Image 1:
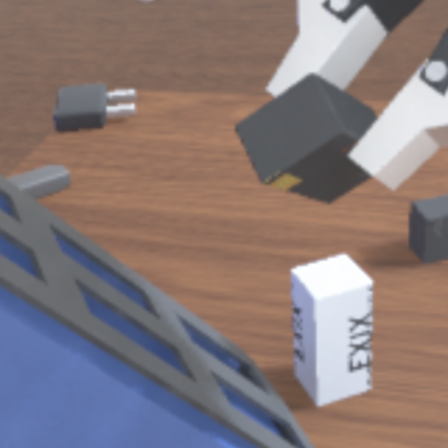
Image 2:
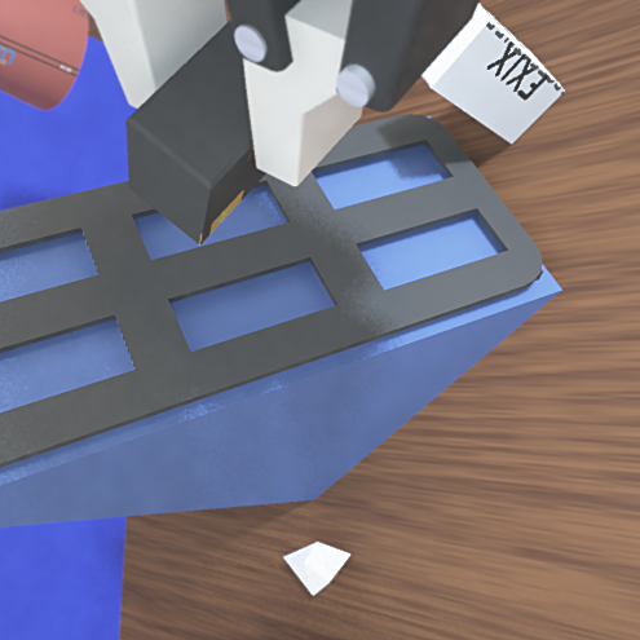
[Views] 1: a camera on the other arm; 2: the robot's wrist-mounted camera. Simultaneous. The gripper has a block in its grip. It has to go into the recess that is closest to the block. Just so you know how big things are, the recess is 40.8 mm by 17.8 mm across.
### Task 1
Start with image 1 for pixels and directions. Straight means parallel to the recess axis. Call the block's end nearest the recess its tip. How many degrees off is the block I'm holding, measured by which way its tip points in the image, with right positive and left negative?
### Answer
-13°
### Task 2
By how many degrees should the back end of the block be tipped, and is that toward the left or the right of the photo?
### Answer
13°, toward the left.
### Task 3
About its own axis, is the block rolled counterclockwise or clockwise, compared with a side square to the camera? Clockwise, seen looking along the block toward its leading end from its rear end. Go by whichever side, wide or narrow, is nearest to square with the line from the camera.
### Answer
Clockwise
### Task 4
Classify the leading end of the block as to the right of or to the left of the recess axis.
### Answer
Left
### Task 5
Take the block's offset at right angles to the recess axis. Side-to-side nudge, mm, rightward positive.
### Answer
2 mm
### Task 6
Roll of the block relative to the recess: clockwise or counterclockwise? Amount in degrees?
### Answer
31 deg counterclockwise
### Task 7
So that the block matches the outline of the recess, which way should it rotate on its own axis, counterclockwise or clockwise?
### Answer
Clockwise
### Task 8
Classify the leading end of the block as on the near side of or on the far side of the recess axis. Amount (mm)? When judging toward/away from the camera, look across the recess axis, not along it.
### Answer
9 mm to the near side
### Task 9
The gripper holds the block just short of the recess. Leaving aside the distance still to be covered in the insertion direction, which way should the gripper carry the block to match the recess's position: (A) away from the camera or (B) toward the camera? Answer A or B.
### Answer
A
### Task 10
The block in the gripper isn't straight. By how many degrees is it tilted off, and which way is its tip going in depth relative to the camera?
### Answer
17°, tip away from the camera
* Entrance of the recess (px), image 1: (137, 331)
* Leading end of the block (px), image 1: (282, 168)
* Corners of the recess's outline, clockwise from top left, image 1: (74, 277), (177, 347), (198, 383), (90, 313)
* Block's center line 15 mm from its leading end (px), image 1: (332, 135)
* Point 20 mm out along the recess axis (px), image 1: (188, 278)
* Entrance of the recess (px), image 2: (253, 301)
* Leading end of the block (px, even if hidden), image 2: (232, 147)
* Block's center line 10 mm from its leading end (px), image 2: (239, 117)
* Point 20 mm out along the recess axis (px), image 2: (253, 250)
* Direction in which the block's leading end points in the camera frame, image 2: [-0.25, 0.19, 0.95]
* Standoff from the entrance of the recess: 58 mm
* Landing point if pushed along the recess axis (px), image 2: (238, 327)
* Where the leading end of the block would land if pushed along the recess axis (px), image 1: (126, 333)
